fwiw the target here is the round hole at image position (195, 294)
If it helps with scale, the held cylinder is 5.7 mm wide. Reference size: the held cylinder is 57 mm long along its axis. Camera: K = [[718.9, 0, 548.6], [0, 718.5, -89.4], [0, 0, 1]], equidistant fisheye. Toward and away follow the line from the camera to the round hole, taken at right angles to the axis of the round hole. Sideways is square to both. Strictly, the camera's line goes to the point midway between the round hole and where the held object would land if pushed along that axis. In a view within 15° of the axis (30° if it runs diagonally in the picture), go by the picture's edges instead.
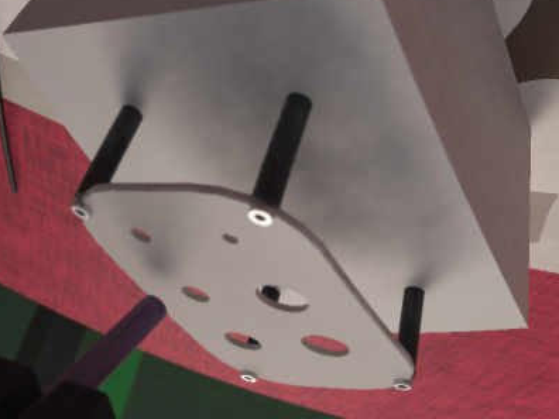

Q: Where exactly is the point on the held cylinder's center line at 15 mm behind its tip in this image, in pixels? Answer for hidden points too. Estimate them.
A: (118, 343)
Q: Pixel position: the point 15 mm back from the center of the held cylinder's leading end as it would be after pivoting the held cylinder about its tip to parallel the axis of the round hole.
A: (133, 370)
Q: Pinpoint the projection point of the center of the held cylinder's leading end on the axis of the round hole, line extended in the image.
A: (189, 313)
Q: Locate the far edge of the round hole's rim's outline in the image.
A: (193, 299)
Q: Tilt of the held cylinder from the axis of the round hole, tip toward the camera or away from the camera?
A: away
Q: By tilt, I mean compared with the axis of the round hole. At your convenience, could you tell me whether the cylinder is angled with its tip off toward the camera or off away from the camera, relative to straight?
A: Away
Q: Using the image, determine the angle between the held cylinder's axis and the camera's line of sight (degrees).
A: 44
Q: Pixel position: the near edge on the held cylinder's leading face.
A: (159, 299)
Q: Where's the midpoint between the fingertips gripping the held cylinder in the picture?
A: (59, 403)
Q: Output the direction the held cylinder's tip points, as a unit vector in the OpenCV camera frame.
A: [0.00, 0.00, 1.00]
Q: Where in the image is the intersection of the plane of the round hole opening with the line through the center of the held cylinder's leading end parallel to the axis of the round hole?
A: (162, 287)
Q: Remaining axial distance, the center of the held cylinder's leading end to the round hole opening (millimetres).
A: 4.5 mm
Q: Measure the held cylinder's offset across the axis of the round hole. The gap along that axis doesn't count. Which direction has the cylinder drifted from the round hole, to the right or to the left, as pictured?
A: It has drifted to the left.
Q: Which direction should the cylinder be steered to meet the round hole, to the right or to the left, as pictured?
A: It should be steered to the right.
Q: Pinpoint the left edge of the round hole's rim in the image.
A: (181, 288)
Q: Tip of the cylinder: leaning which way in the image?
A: Right
